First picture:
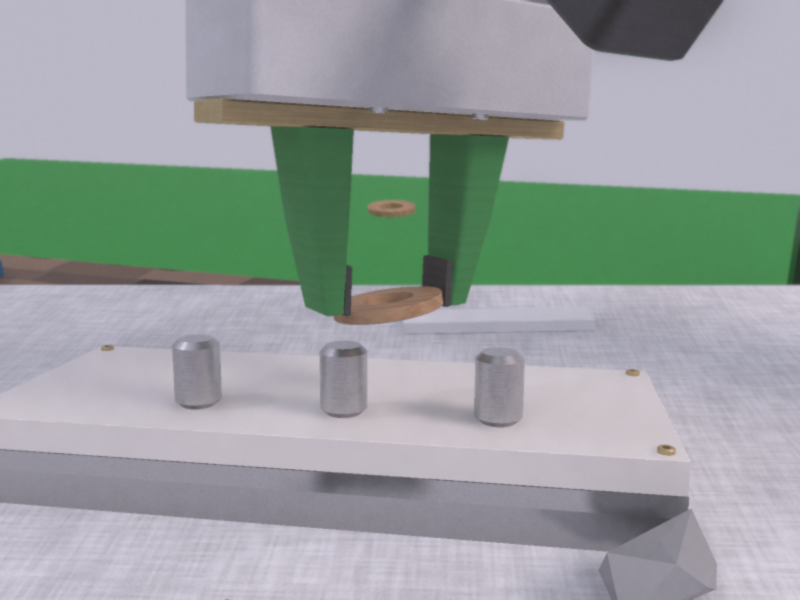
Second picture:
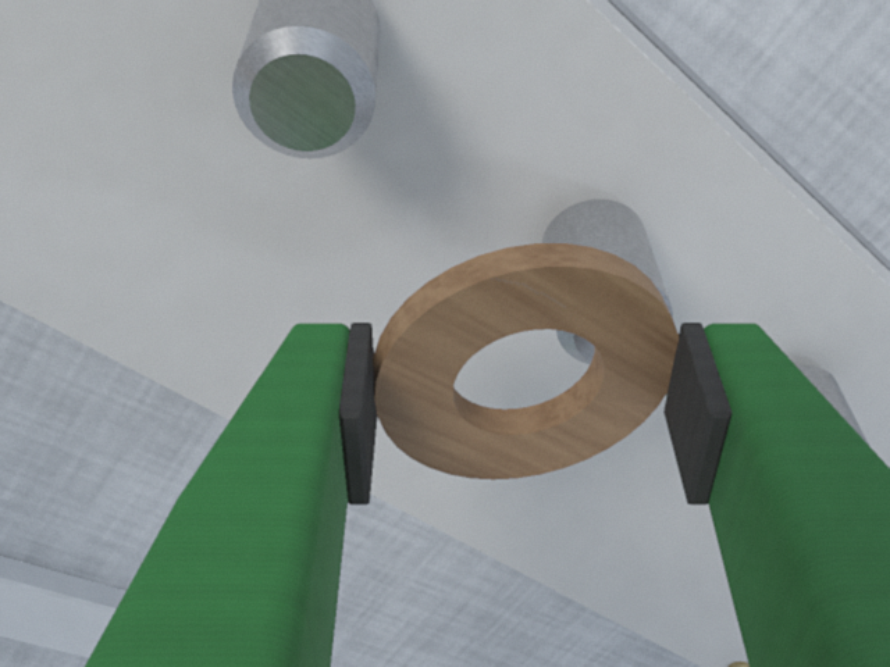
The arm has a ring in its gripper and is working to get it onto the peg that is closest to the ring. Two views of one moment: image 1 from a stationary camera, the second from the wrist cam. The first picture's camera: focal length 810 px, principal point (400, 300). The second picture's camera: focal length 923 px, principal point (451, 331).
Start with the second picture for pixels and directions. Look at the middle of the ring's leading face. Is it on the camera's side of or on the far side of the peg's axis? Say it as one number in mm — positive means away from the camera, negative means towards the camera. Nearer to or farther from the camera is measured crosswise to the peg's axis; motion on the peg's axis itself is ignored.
-8
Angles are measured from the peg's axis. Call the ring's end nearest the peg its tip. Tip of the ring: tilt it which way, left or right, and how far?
6° to the right
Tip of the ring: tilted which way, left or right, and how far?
6° to the left
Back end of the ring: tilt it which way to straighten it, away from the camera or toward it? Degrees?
Toward the camera, 6°
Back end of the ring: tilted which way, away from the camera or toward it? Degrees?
Away from the camera, 6°
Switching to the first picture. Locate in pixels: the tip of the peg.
(343, 344)
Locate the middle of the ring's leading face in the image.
(388, 311)
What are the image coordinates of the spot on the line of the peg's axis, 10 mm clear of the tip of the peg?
(343, 313)
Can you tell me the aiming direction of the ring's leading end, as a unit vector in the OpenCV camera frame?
[0.14, 0.97, 0.19]
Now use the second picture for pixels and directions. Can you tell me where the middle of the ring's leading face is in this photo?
(521, 359)
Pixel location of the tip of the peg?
(616, 333)
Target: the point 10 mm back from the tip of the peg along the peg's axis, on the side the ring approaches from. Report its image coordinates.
(631, 388)
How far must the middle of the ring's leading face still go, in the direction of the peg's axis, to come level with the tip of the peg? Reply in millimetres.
10 mm
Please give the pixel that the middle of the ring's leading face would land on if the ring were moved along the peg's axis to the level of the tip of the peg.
(514, 303)
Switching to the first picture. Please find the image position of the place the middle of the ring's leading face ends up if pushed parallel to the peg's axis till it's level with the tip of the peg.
(388, 342)
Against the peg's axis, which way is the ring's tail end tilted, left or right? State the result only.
left
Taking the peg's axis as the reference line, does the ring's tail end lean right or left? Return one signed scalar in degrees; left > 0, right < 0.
8
